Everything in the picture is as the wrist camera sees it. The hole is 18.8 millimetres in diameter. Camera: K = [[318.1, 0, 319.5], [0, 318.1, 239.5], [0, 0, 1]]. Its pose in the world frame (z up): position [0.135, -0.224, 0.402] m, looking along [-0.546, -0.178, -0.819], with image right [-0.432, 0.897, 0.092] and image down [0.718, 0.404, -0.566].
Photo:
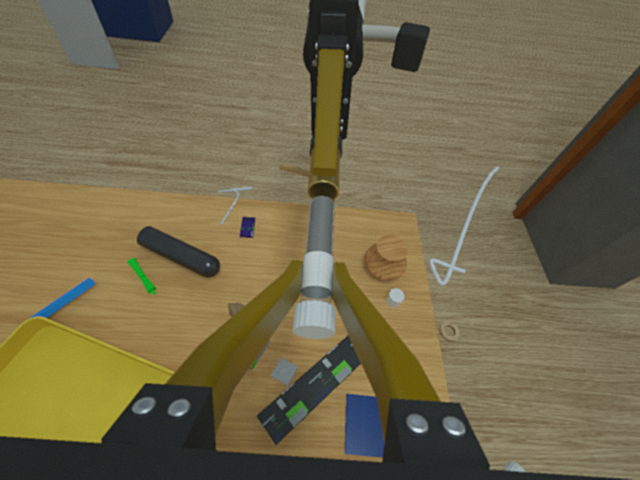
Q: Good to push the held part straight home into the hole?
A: Yes. It's lined up and straight, so slide it straight in.
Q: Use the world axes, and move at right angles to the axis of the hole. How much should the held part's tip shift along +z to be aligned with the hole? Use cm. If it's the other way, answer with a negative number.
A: 0.06
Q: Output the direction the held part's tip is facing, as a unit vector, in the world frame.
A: [-0.92, -0.38, 0.02]
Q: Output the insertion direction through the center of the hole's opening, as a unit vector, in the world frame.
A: [-0.92, -0.38, 0.01]
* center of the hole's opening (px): (323, 192)
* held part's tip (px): (322, 204)
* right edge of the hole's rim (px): (337, 193)
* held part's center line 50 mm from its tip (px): (317, 271)
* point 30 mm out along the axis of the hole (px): (320, 228)
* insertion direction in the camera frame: [0.06, -0.83, 0.56]
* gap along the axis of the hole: 0.95 cm
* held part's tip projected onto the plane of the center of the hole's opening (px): (323, 193)
